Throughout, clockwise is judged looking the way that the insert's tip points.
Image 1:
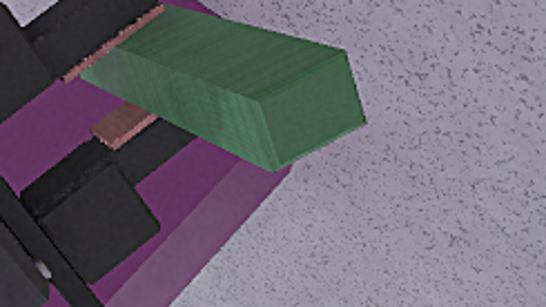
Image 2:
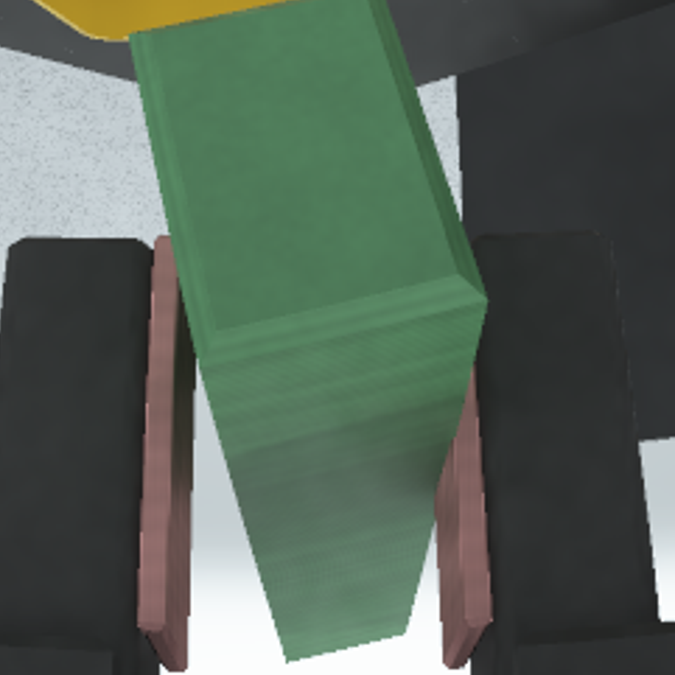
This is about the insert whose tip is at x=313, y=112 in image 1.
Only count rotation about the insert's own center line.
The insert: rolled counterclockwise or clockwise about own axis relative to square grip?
Counterclockwise

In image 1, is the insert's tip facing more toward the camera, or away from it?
Toward
